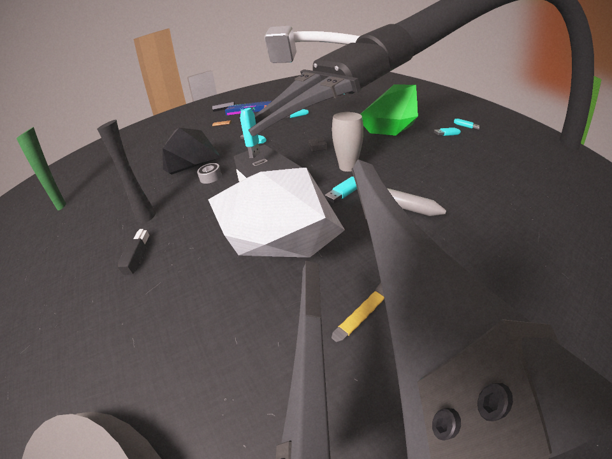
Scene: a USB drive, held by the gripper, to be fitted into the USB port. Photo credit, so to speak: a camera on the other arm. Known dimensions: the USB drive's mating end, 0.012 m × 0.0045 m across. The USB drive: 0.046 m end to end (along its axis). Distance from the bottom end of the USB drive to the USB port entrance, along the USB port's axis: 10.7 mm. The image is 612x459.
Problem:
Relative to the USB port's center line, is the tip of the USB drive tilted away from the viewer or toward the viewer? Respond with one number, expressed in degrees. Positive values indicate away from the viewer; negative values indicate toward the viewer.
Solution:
-2
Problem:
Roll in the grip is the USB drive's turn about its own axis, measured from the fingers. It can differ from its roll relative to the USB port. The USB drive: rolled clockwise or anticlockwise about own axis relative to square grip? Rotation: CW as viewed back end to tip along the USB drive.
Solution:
anticlockwise
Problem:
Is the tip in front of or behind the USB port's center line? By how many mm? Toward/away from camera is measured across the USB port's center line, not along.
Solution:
Hard to tell from this view: somewhere between 12 mm in front and 2 mm in front. A closer look or another angle would help.
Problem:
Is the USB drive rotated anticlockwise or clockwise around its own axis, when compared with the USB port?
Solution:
anticlockwise
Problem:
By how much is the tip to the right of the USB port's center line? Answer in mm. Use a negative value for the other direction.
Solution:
-4
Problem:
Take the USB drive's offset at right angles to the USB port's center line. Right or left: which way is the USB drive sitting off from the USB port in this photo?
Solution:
left
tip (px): (254, 155)
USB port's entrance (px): (259, 162)
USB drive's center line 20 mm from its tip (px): (251, 136)
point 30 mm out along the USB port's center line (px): (254, 134)
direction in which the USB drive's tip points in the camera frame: [0.09, 0.77, 0.64]
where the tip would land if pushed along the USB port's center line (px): (256, 165)
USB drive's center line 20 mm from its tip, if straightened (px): (251, 136)
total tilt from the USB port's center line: 2 deg
